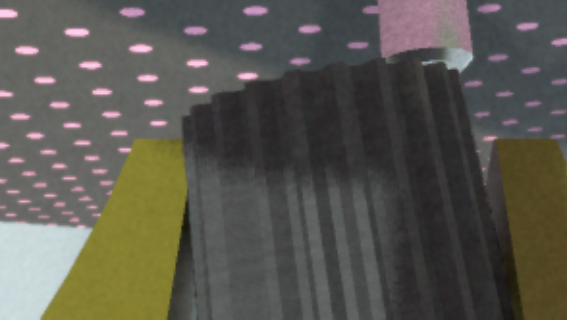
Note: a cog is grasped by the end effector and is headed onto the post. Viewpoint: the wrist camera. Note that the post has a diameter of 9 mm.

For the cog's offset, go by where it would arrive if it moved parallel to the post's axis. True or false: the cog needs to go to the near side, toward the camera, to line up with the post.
False
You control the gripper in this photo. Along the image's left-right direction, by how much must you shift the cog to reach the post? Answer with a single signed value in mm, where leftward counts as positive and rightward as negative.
-10.1 mm
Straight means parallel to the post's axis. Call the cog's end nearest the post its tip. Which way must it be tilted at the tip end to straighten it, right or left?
right
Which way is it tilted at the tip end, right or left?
left
